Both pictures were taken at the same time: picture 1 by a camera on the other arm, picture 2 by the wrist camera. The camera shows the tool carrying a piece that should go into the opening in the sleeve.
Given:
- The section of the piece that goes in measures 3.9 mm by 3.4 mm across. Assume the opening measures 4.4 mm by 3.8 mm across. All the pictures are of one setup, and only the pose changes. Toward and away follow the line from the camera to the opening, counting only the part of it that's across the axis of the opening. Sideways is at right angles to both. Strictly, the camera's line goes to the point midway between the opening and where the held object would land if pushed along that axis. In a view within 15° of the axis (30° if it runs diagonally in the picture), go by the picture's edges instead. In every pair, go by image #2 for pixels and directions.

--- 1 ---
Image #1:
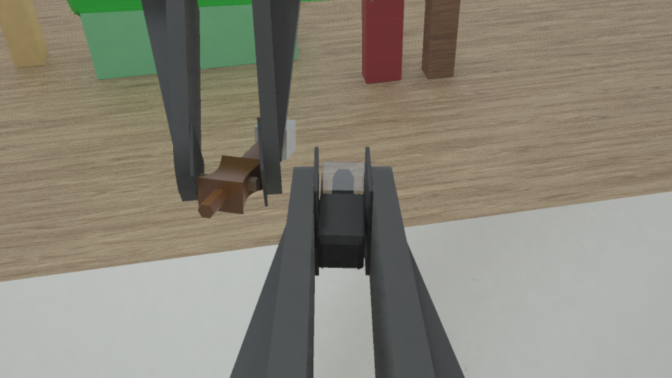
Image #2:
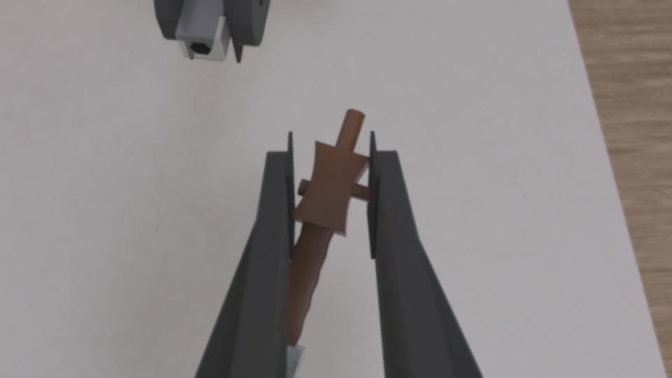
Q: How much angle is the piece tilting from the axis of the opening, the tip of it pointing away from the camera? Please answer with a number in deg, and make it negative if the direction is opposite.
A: -16
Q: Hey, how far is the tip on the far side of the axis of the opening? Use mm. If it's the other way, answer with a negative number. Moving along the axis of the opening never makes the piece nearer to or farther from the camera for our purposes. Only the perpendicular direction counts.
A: +7
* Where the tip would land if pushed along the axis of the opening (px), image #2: x=358, y=100
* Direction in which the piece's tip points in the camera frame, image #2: [0.31, -0.94, 0.14]

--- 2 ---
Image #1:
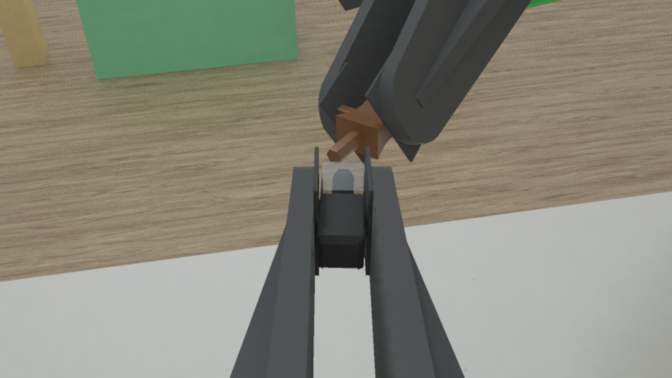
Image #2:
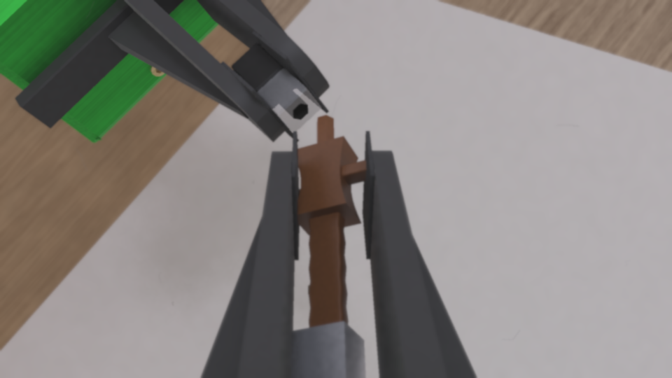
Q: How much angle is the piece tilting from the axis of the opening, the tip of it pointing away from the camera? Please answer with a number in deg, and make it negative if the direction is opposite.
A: +6
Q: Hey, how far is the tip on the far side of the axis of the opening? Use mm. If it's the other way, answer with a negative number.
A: 0
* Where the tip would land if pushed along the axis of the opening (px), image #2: x=308, y=104
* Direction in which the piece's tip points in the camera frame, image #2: [-0.02, -0.83, 0.56]

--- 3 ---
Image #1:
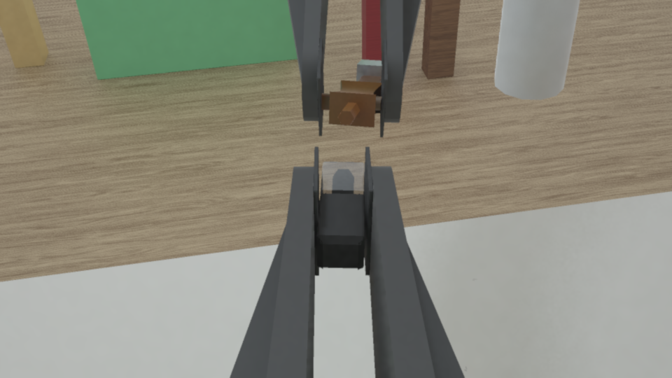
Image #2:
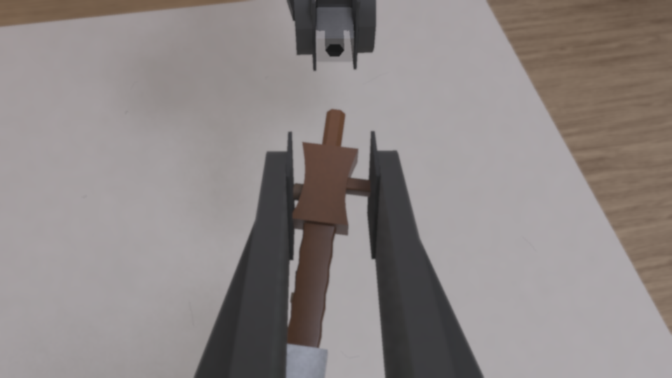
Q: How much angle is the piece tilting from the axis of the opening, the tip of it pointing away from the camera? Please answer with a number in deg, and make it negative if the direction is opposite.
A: -17
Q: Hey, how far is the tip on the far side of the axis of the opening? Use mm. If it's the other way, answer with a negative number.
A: -2
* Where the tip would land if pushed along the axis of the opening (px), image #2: x=334, y=44
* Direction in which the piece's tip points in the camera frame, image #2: [0.13, -0.94, 0.31]
